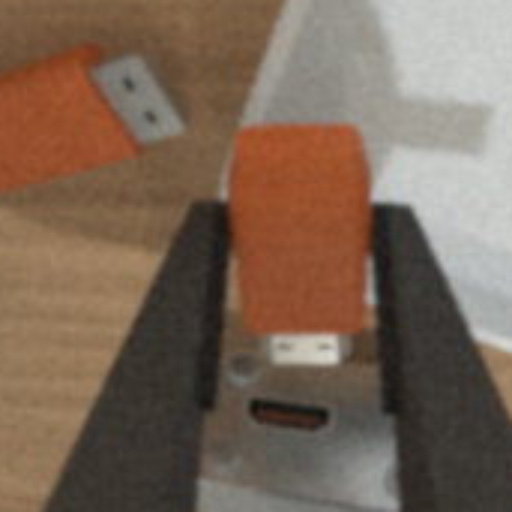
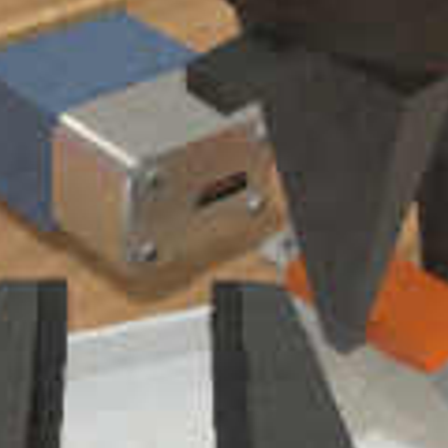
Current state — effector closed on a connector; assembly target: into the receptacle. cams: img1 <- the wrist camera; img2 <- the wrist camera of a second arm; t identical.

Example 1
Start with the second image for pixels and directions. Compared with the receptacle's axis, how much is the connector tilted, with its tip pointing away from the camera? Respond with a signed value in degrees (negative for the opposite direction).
-2.0
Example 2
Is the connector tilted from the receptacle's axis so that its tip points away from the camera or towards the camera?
Towards
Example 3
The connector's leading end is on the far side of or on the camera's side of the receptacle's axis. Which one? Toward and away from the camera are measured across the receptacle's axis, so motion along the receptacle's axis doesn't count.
Camera's side
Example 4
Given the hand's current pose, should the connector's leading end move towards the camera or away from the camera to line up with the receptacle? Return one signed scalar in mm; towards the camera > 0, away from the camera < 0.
-2.7
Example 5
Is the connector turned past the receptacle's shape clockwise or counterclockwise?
counterclockwise
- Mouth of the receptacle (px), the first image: [288, 415]
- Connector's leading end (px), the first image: [305, 351]
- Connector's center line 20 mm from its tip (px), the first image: [302, 266]
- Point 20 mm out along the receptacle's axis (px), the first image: [287, 348]
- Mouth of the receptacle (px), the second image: [222, 188]
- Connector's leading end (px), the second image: [283, 236]
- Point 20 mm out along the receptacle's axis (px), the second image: [290, 232]
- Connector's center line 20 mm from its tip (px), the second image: [359, 284]
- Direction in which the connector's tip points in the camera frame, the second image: [-0.64, -0.48, 0.60]
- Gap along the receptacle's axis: 20.8 mm
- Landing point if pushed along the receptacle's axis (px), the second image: [212, 190]
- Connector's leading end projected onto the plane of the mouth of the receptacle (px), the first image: [304, 420]
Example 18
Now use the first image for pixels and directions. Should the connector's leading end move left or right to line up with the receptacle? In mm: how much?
2.9 mm left
